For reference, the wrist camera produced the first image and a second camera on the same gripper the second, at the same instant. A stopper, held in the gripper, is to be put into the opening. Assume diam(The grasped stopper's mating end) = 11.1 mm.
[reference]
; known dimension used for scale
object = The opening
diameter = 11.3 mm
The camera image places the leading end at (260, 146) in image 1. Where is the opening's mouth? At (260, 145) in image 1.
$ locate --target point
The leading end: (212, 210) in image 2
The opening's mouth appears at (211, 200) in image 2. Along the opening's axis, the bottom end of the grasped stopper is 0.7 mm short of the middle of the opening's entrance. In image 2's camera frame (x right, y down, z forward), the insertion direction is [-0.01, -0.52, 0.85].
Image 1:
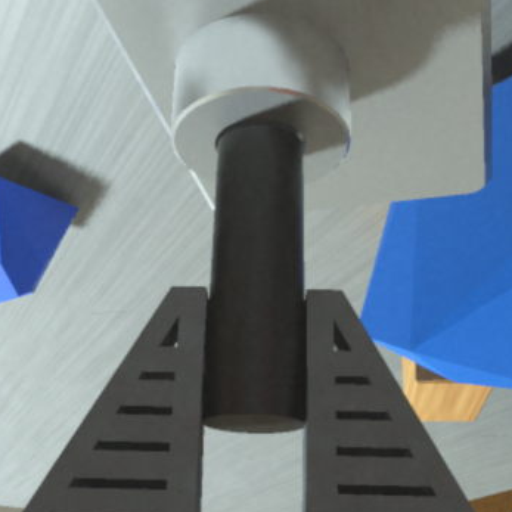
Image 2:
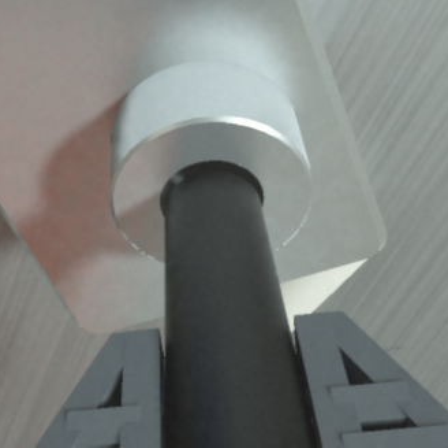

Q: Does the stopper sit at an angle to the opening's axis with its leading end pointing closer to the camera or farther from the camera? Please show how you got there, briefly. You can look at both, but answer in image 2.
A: Leading end at (212, 210)
20 mm back along its center line: (229, 355)
If it were straight, that would be at (231, 371)
The difference has a component of 15.1 px closer to the camera
At about 7.41 px/mm, that's 15.1 / 7.41 = 2.0 mm
Its tail end leans asin(2.0 / 20) = 6° that way, so its leading end points farther from the camera
=> Farther

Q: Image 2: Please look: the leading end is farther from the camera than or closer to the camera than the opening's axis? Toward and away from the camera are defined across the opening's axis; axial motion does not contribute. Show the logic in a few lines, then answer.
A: Image 2: leading end at (212, 210), opening at (211, 200)
Image 1: leading end at (260, 146), opening at (260, 145)
Let g be the gap along the axis, d the offset away from image 2's camera, and s the offset to the right in image 2
s ≈ 0.0 mm
In image 2 it looks 1.0 mm out along the axis: 0.68 g + 0.73 d = 1.0
In image 1 it looks 0.1 mm out along the axis: 0.83 g - 0.56 d = 0.1
Solving: g = 0.6 mm, d = 0.8 mm
=> Farther
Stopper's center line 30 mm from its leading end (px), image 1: (254, 384)
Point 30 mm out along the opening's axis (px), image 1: (255, 373)
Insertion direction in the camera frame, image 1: [0.03, -0.94, 0.35]
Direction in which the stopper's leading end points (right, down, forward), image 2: [0.00, -0.43, 0.90]
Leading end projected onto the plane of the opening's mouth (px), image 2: (212, 206)
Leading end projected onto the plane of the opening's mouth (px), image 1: (260, 142)

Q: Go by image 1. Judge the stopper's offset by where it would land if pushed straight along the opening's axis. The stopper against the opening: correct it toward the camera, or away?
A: away

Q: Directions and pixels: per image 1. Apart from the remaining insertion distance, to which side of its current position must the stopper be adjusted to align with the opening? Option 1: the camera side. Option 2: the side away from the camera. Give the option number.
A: 2
